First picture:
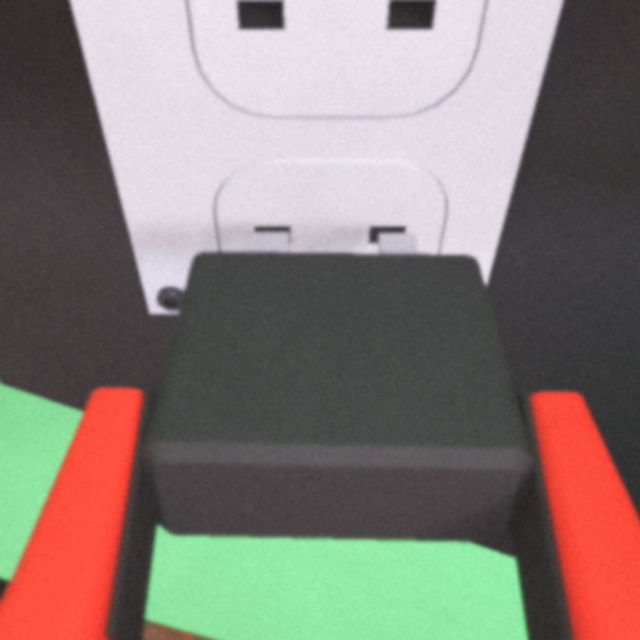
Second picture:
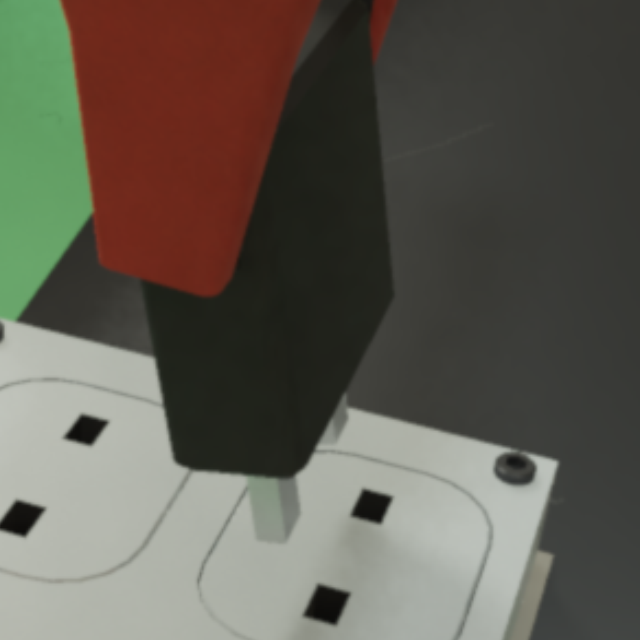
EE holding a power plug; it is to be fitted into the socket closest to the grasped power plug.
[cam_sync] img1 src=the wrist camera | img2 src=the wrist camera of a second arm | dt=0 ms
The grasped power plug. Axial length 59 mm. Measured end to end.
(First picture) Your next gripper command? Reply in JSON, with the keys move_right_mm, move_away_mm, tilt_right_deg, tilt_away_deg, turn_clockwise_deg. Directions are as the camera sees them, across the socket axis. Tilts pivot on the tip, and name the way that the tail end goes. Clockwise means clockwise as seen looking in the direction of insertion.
{"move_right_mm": -0.7, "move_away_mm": 7.5, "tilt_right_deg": 1, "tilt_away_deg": 12, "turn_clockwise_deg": 0}
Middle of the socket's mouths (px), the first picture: (329, 235)
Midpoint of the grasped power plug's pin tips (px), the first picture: (333, 241)
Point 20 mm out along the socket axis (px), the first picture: (331, 313)
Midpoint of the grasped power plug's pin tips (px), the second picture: (304, 479)
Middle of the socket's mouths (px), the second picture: (350, 553)
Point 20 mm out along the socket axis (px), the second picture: (367, 434)
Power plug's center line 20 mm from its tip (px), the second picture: (287, 351)
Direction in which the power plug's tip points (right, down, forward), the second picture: [0.11, 0.84, 0.54]
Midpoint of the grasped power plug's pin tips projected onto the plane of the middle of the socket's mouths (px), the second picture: (297, 536)
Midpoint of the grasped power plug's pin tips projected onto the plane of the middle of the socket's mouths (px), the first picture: (333, 204)
